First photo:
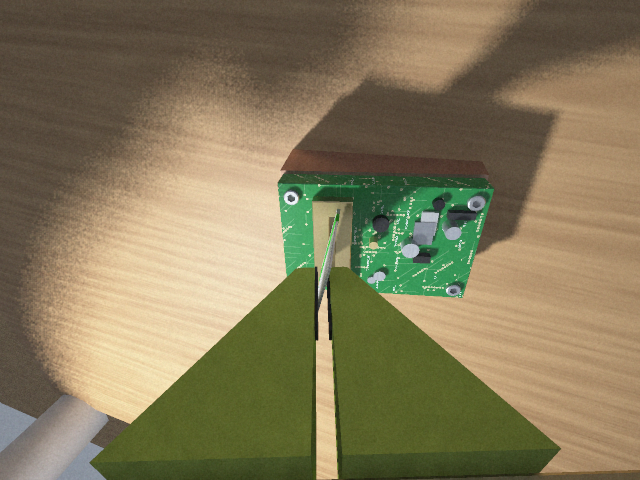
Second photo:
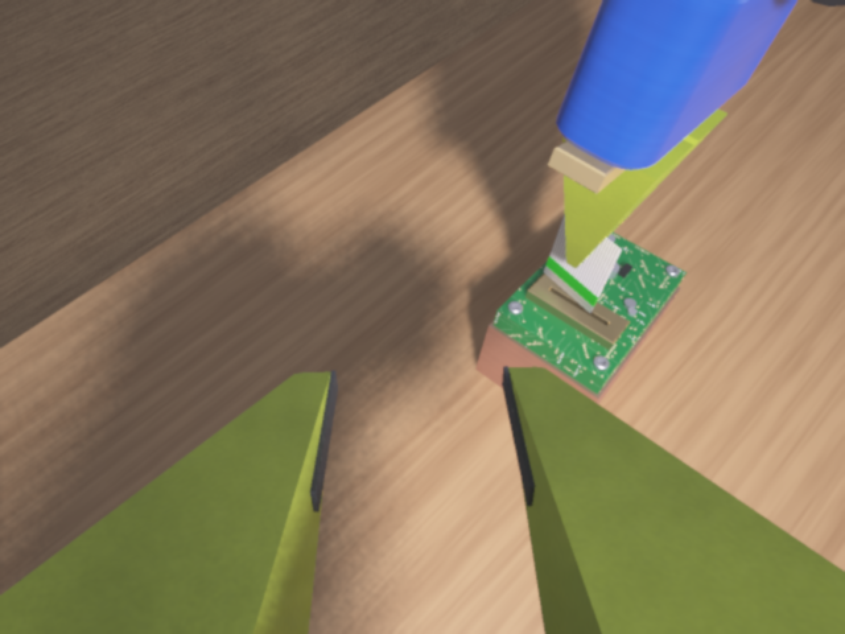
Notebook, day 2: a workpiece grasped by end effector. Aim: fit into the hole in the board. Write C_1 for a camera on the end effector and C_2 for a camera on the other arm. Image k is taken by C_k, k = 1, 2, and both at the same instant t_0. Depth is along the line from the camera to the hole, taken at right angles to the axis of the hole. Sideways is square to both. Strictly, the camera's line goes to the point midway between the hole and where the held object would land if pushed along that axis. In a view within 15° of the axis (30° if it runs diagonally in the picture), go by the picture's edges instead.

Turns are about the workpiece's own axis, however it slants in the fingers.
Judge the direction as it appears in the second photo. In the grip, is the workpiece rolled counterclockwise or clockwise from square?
clockwise
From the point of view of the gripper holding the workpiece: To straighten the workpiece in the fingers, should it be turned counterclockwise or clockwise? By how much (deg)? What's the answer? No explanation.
13° counterclockwise
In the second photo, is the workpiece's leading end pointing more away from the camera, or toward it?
away
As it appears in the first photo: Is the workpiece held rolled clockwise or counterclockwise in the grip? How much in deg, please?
13° clockwise
